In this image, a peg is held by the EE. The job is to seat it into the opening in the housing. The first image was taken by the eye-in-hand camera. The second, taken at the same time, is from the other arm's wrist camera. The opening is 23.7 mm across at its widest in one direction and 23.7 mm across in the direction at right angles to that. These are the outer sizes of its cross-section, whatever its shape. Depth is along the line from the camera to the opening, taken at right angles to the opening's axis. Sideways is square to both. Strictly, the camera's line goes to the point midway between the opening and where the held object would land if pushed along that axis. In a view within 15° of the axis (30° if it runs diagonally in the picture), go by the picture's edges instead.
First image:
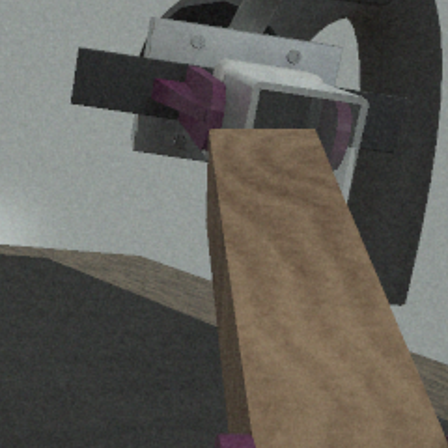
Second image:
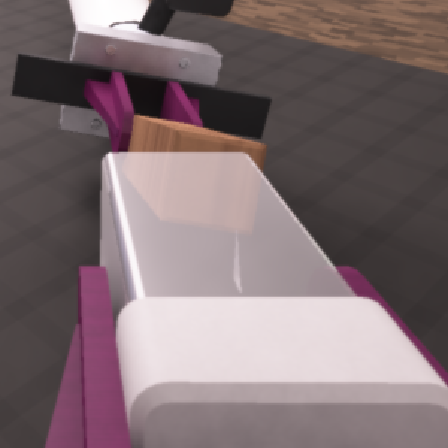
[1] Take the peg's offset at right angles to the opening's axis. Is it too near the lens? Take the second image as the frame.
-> No

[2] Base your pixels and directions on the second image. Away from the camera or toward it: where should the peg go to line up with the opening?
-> Toward it

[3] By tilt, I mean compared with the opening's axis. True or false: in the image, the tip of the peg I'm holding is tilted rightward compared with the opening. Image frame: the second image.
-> True

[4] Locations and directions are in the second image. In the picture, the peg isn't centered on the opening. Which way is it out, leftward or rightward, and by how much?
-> Rightward, 10.8 mm

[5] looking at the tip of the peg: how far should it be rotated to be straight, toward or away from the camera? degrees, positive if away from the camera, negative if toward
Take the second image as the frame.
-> +14°
